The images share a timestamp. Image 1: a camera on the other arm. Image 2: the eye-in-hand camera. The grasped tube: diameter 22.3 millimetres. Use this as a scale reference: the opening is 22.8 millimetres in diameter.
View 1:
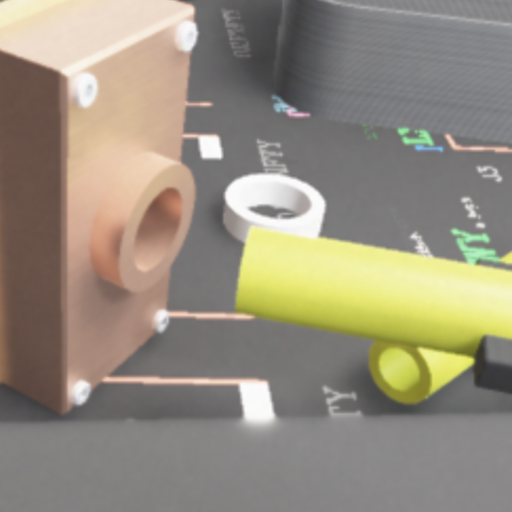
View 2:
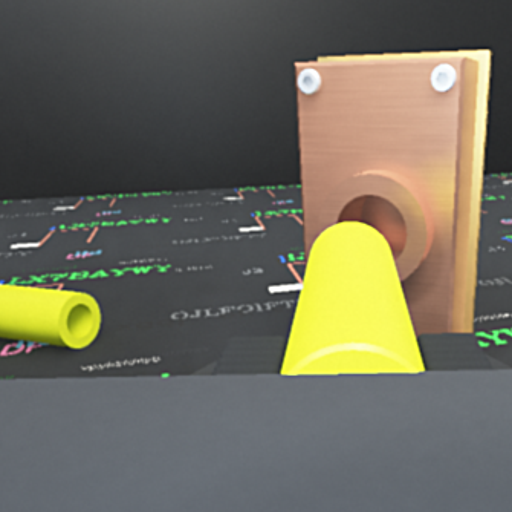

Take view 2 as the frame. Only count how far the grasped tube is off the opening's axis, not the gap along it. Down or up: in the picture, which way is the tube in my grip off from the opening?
down
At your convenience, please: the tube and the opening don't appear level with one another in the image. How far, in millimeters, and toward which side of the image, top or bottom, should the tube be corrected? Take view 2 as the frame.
Toward the top, 3.2 mm
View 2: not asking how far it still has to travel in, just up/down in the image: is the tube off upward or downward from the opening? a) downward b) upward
a
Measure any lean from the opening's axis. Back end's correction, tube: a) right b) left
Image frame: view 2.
b
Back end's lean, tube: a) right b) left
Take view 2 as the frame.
a
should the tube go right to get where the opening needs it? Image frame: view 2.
no
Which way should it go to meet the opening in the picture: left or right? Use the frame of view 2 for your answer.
Left
